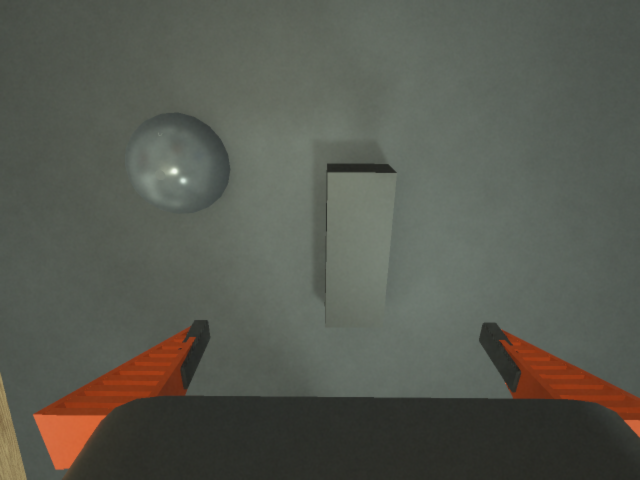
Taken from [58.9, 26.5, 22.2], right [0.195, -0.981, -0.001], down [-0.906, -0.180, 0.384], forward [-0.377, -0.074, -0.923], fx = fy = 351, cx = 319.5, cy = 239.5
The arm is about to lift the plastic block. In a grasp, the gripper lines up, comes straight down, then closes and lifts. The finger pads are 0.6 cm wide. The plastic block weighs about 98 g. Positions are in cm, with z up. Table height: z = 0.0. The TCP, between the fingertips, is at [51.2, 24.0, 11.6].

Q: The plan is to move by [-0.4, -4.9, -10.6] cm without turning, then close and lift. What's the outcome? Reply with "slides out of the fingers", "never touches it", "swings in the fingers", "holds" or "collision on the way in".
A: collision on the way in
